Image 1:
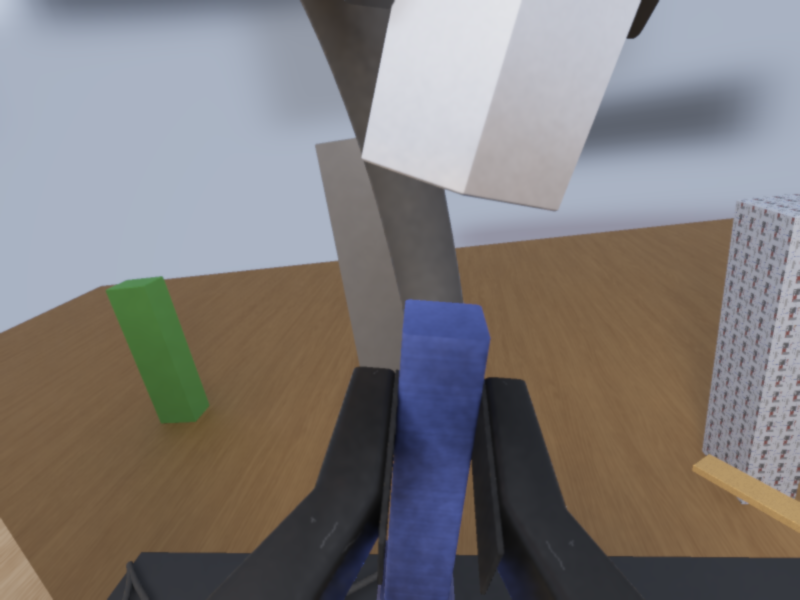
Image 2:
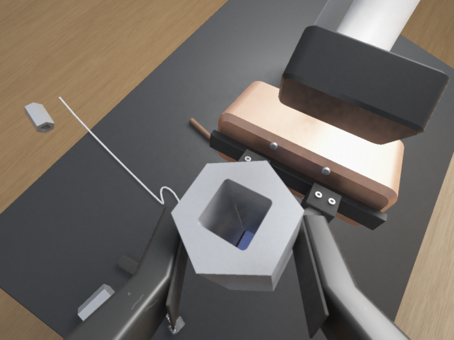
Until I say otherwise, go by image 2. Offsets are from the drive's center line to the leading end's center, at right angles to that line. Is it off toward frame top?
No
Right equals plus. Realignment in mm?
2 mm
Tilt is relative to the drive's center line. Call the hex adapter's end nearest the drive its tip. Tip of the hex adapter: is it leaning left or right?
Right.
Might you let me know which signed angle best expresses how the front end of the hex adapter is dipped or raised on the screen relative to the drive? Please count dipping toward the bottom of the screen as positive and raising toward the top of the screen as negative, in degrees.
+5°
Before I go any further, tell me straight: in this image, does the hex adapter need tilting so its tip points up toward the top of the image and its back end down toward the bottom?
Yes
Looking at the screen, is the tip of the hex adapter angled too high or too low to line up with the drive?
Too low
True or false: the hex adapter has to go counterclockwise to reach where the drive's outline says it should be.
True.
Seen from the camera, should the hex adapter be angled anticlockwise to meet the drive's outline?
Yes
